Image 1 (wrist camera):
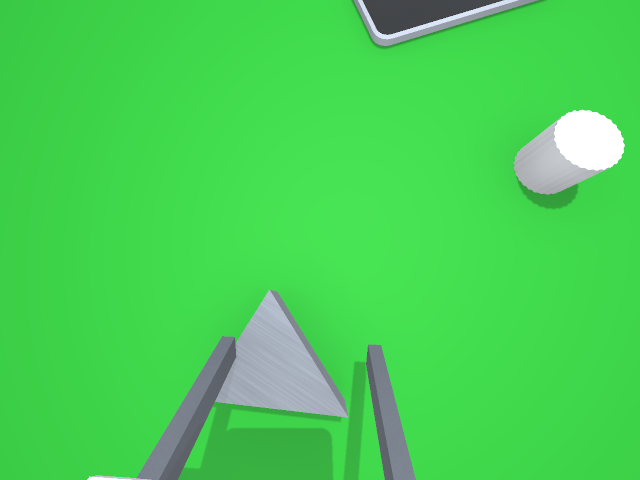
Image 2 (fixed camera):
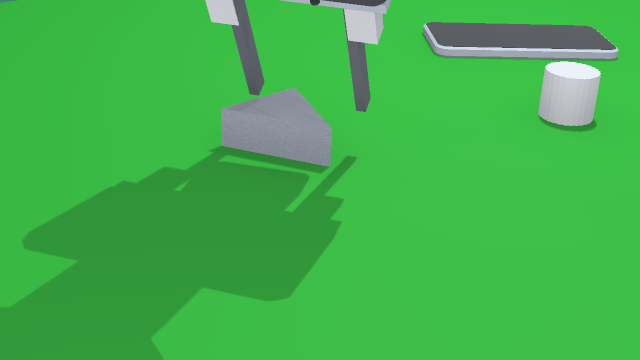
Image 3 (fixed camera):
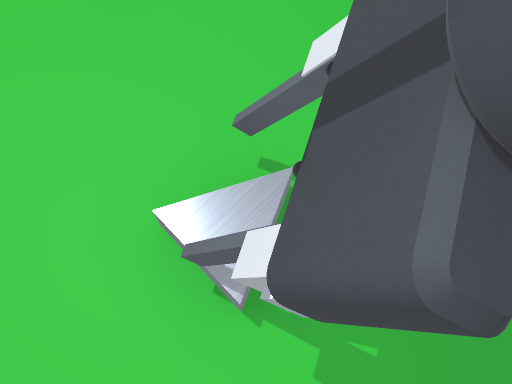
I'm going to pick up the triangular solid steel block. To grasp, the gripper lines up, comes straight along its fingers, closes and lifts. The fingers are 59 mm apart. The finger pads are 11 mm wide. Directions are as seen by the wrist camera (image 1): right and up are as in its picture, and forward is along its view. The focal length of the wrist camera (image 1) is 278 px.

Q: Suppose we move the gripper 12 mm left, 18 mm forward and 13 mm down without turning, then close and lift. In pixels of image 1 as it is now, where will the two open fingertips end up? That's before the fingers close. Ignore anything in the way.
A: (222, 358) and (337, 365)

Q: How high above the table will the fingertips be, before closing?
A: 9 mm

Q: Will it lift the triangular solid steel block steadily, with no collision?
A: No.
